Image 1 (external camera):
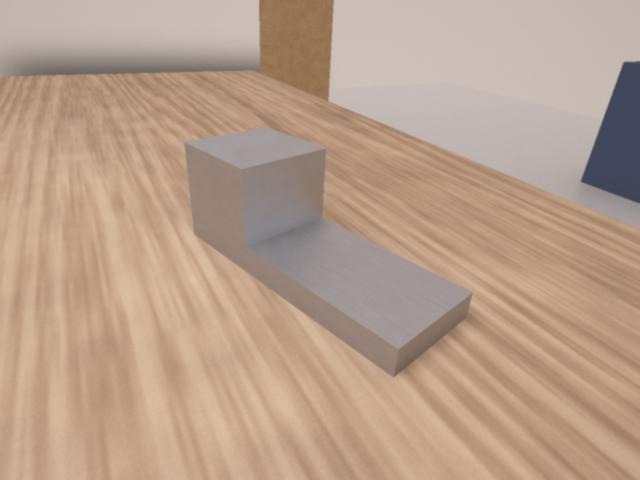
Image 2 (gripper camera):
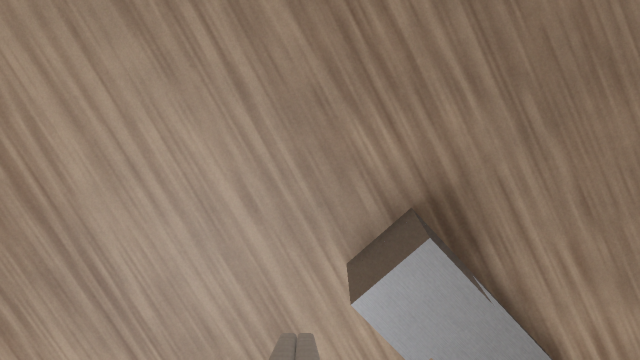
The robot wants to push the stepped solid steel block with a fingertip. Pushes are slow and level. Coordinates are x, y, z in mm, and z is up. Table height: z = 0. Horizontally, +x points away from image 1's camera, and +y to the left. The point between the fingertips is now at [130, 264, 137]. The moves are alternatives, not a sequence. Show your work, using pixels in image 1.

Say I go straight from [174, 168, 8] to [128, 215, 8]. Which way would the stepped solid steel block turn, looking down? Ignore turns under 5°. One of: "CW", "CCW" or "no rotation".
Center of mass: [283, 218]
Path: [316, 185] to [241, 208]
Looking along the push, its line passes 49 mm right of the center of mass.
Pushing on the right turns it counterclockwise.
Answer: CCW

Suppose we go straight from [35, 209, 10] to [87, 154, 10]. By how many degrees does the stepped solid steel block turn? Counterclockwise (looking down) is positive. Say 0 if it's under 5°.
Center of mass: [283, 218]
Path: [221, 294] to [340, 241]
Looking along the push, its line passes 23 mm right of the center of mass.
Pushing on the right turns it counterclockwise.
Answer: 44
